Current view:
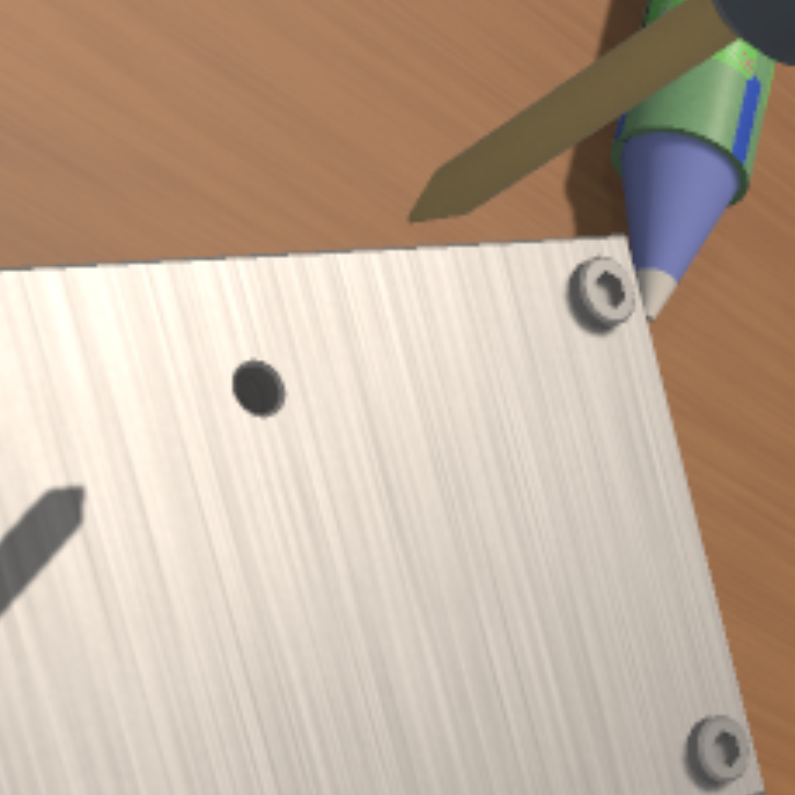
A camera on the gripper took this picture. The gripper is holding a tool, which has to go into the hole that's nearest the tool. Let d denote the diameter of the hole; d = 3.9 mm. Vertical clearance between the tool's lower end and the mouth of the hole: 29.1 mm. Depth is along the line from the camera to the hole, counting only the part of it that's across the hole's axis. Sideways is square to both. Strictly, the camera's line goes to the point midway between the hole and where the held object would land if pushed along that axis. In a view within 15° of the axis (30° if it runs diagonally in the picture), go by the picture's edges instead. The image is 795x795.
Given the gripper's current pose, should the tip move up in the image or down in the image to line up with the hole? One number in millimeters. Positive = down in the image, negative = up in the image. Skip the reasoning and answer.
5.8
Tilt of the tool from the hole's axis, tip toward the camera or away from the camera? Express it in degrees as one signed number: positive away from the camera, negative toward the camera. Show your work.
If it were straight, the tool would be seen about 38° from end-on
It's seen about 43° from end-on
Its back end leans 43 - 38 = 5° away from the camera, so its tip points toward the camera
Answer: -5
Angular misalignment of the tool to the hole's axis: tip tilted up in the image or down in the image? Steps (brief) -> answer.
Tip at [410, 219]
30 mm back along its center line: [702, 25]
If it were straight, that would be at [697, 68]
The difference has a component of 37.0 px up in the image
At about 18.49 px/mm, that's 37.0 / 18.49 = 2.0 mm
Its back end leans asin(2.0 / 30) = 4° that way, so its tip points down in the image
Answer: down
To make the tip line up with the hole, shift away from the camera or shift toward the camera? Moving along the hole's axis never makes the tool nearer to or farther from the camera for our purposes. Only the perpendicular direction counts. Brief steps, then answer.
Tip at [410, 219], hole at [259, 388]
Gap along the axis ≈ 29.1 mm
Pushed straight in, it lands at [203, 328]
Its miss has a component of 17.9 px toward the camera
Scale that way ≈ 11.04 px/mm
Offset = 17.9 / 11.04 = 1.6 mm
Answer: away
